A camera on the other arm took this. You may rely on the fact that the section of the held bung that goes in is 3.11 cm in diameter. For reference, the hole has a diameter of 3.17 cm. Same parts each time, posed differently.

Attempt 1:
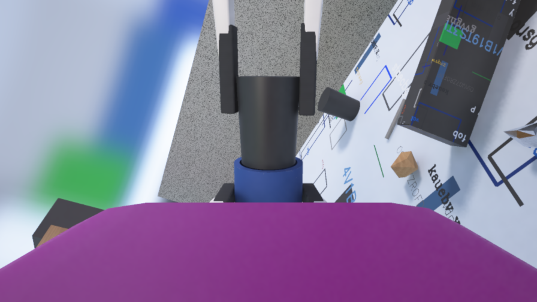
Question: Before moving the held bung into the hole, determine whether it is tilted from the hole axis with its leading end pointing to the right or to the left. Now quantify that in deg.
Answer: 0°
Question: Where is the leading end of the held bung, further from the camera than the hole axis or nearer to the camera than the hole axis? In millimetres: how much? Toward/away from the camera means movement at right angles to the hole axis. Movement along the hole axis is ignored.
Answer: 0.0 mm
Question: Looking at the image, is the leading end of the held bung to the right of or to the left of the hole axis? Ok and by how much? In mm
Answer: 0.0 mm
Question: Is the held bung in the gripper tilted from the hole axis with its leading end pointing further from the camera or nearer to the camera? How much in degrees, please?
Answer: 0°
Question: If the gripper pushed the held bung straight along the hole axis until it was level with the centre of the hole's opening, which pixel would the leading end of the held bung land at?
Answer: (268, 161)
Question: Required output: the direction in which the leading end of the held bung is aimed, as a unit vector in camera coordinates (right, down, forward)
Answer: [0.00, 0.97, 0.25]

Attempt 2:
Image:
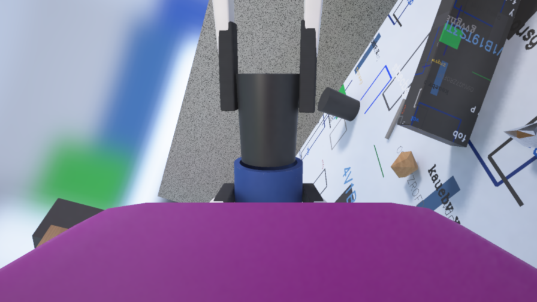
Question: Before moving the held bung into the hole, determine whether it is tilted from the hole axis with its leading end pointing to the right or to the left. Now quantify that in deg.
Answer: 0°
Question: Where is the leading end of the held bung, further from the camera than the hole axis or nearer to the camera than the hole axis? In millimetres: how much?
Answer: nearer, 0.3 mm
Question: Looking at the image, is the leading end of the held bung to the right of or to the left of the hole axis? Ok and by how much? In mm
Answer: left, 0.1 mm
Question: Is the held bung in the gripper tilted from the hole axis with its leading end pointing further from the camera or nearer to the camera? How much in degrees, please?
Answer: 0°
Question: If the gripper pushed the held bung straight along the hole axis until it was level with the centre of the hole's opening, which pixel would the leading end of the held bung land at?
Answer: (268, 161)
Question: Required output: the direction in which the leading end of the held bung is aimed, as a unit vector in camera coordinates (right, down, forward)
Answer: [0.00, 0.97, 0.25]

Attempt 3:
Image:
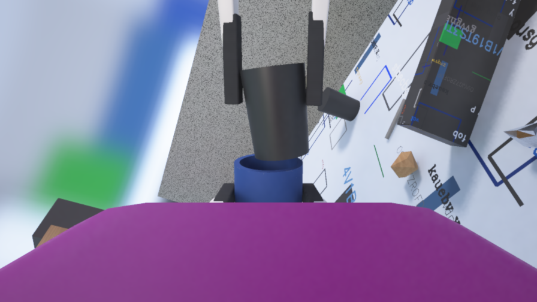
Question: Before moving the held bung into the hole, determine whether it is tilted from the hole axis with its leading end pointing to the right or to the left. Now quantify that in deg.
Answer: right, 7°
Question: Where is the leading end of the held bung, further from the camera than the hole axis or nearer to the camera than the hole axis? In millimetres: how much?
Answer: nearer, 1.4 mm
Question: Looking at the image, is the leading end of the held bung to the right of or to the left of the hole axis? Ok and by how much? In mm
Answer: right, 7.2 mm
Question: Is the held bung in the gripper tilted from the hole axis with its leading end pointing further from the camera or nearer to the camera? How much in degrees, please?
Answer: nearer, 1°
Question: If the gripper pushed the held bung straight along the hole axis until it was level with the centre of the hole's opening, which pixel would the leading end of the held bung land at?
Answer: (281, 162)
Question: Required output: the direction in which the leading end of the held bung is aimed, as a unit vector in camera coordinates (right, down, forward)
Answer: [0.12, 0.97, 0.22]

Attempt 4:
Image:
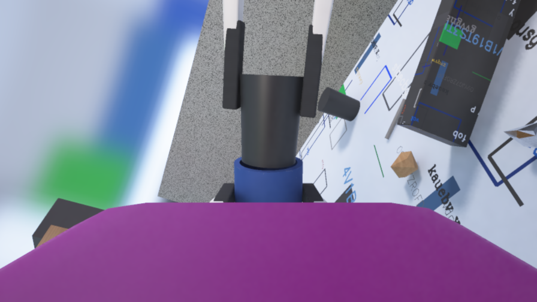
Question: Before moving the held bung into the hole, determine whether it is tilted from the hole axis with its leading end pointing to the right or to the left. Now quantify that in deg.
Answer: left, 2°
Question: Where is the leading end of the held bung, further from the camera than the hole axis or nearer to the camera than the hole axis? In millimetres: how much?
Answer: 0.0 mm
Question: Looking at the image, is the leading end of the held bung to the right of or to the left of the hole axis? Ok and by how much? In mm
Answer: 0.0 mm
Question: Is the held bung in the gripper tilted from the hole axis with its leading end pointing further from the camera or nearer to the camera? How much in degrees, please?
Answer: nearer, 1°
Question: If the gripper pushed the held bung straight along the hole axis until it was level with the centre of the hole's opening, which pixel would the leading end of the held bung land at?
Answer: (268, 161)
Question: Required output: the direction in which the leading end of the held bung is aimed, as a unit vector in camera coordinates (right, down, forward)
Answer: [-0.04, 0.97, 0.23]

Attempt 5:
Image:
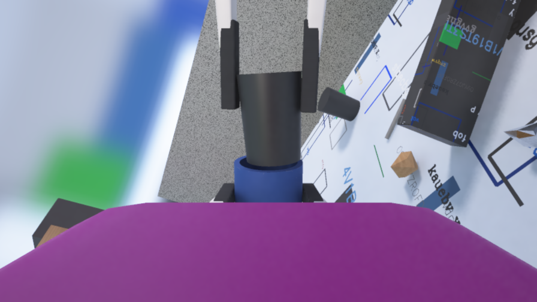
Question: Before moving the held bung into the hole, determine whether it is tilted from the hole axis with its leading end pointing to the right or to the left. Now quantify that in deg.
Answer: right, 3°
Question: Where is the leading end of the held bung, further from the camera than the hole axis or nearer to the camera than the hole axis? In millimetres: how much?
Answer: nearer, 1.0 mm
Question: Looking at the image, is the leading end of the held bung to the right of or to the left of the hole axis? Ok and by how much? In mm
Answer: right, 2.9 mm
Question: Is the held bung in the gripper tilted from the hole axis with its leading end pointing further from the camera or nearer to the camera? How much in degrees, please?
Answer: nearer, 1°
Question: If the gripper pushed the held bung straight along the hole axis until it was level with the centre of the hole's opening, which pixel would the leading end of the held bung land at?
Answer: (273, 162)
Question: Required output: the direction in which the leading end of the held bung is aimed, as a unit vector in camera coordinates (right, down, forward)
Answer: [0.06, 0.97, 0.24]

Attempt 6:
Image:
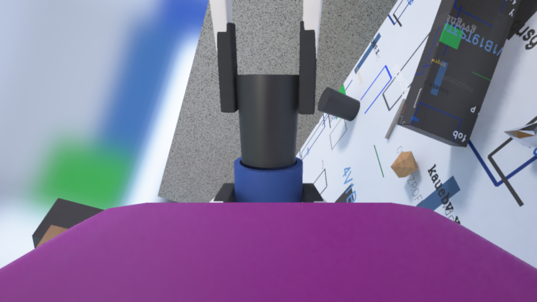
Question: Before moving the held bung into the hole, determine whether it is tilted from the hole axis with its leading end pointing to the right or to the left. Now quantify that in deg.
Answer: 0°
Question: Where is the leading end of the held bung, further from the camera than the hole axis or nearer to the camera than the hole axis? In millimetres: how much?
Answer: 0.0 mm
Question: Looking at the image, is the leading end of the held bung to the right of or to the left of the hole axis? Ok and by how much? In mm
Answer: 0.0 mm
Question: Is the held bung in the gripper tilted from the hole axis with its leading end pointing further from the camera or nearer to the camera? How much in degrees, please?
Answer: 0°
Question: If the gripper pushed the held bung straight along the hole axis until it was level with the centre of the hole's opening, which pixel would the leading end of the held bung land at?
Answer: (268, 161)
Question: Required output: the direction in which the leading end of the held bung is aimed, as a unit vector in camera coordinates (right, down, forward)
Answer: [0.00, 0.97, 0.24]

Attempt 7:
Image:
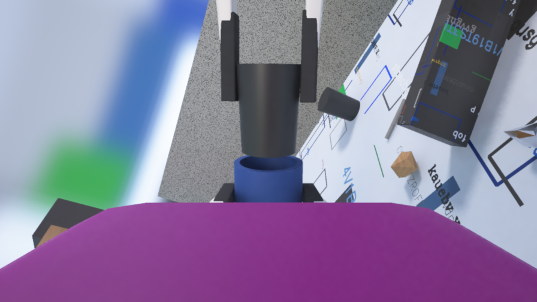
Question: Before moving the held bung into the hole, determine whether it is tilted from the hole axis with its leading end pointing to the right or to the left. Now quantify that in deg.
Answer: 0°
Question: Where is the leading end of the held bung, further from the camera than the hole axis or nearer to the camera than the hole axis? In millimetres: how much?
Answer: further, 0.2 mm
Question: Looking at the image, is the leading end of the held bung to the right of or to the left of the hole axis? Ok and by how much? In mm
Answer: right, 0.1 mm
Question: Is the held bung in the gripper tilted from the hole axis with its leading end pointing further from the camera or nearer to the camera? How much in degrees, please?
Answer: 0°
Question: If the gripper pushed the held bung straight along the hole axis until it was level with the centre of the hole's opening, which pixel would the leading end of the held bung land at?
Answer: (268, 161)
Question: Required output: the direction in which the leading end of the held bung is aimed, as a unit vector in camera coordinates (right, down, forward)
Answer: [-0.01, 0.97, 0.25]

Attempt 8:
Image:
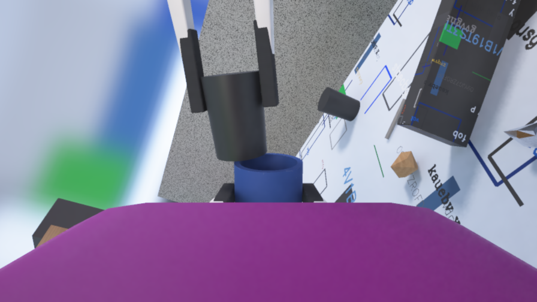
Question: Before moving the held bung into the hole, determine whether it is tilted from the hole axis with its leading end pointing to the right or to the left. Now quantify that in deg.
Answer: right, 6°
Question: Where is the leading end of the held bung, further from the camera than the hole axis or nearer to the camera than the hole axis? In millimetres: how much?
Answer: further, 11.9 mm
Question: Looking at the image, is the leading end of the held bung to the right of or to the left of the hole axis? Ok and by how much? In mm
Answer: left, 14.8 mm
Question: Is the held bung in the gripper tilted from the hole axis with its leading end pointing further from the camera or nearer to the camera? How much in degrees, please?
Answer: further, 1°
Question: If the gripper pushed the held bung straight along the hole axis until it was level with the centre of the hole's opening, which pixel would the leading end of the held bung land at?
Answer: (242, 156)
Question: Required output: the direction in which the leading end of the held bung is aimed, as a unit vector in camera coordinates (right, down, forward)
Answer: [0.10, 0.96, 0.27]
